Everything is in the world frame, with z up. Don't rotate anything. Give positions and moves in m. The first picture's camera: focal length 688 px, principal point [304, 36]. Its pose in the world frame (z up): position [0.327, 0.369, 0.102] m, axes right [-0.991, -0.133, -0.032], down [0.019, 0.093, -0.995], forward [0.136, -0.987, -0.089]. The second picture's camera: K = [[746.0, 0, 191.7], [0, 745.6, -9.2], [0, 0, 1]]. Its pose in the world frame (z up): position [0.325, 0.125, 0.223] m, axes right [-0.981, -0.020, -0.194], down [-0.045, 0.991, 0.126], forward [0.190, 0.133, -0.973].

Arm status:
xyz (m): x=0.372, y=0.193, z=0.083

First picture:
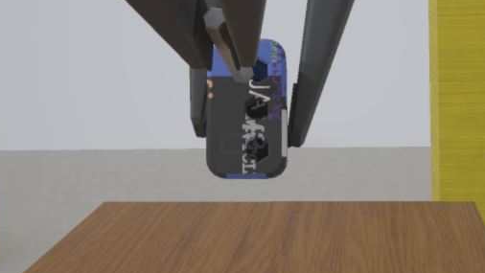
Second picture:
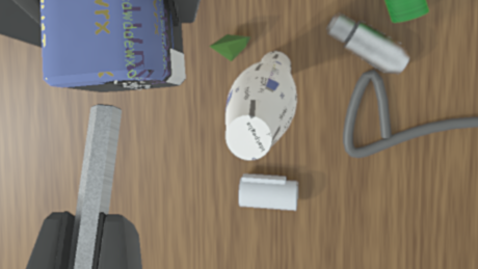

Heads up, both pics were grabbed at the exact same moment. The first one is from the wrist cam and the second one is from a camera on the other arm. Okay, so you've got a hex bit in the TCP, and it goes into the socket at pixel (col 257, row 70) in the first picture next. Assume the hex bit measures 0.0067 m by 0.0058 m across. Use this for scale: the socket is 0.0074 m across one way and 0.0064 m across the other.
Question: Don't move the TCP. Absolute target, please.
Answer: x=0.372, y=0.193, z=0.083
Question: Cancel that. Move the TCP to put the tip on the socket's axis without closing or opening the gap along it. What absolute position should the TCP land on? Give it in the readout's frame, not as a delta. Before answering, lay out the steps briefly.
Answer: Now at x=0.372, y=0.193, z=0.083
Move by x=-0.004, y=-0.001, z=0.002
x: 0.372 - 0.004 = 0.368
y: 0.193 - 0.001 = 0.192
z: 0.083 + 0.002 = 0.085
So: x=0.368, y=0.192, z=0.085
